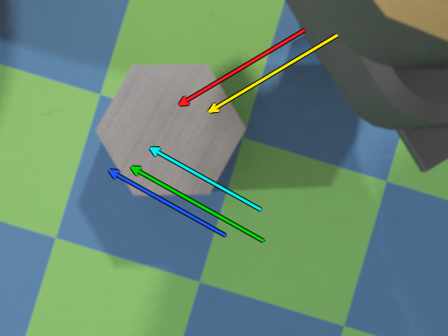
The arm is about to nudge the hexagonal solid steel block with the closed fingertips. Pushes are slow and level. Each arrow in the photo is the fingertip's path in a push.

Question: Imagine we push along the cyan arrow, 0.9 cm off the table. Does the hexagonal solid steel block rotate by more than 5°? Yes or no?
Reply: Yes
